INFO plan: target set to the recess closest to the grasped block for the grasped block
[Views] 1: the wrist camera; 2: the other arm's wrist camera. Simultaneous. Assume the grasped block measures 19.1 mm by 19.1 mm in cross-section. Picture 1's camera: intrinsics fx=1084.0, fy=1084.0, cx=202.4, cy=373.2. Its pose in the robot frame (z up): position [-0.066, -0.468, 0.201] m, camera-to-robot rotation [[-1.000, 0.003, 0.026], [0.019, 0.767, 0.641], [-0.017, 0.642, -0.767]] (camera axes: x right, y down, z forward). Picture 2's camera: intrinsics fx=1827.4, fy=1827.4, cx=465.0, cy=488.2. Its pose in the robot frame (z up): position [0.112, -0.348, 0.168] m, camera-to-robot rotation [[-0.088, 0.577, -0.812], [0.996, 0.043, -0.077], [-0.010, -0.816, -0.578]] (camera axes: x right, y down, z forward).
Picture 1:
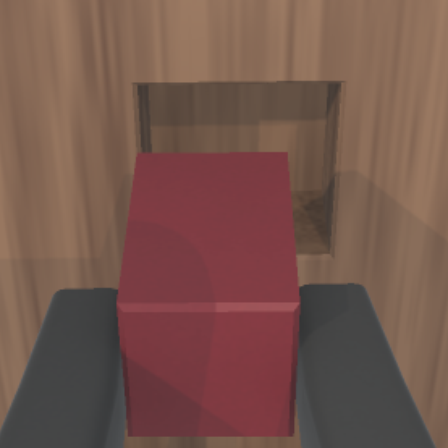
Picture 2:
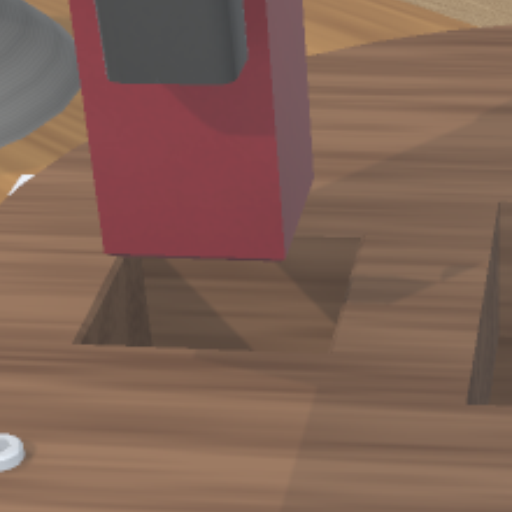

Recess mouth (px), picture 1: (238, 176)
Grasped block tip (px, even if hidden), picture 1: (212, 214)
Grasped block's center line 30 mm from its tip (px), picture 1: (209, 356)
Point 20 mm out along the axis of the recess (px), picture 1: (240, 256)
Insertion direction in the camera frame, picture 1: [0.02, -0.64, 0.77]
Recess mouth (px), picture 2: (226, 284)
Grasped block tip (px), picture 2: (213, 220)
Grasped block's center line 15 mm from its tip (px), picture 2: (200, 89)
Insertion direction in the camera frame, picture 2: [0.01, 0.82, 0.58]
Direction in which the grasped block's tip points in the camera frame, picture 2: [0.01, 0.82, 0.58]
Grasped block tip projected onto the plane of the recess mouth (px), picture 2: (221, 300)
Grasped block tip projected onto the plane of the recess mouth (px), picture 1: (213, 177)
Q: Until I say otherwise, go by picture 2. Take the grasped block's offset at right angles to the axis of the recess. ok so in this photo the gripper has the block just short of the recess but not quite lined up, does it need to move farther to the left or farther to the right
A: farther to the right
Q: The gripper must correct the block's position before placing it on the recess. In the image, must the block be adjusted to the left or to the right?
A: To the right
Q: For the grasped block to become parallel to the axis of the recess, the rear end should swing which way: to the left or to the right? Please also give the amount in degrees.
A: 0 degrees
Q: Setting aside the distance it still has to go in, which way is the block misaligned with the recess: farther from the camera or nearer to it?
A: Nearer
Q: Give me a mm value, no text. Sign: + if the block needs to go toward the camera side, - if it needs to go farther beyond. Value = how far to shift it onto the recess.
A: -3.4
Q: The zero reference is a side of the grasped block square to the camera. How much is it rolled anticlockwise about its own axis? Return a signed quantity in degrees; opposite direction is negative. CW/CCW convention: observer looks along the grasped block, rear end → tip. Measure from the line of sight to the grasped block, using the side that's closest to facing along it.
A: -14
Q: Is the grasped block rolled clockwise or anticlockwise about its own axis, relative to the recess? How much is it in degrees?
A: 0 degrees
